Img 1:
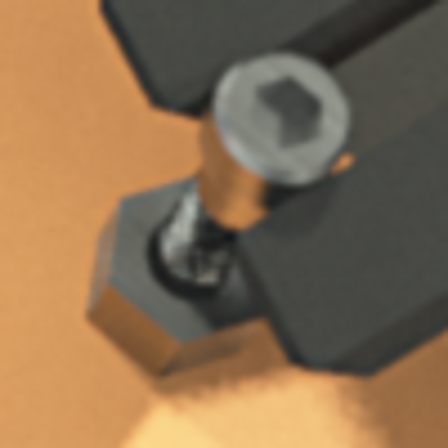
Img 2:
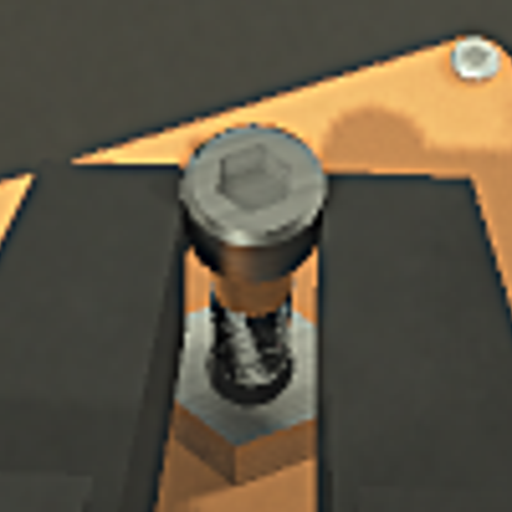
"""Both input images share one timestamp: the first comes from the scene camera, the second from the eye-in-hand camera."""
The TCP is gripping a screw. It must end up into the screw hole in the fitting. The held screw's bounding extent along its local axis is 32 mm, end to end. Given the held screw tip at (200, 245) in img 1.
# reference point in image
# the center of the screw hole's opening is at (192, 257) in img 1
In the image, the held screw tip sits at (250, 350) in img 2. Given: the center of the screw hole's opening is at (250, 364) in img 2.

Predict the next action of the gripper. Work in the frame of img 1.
It's lined up and straight, so guide it straight in.
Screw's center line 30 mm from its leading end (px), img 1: (281, 120)
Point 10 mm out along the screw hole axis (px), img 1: (218, 218)
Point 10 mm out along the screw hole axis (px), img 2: (250, 317)
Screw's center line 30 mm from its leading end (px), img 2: (253, 188)
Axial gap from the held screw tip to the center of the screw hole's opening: 3 mm
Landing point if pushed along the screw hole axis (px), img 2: (250, 364)
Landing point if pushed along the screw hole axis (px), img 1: (192, 256)
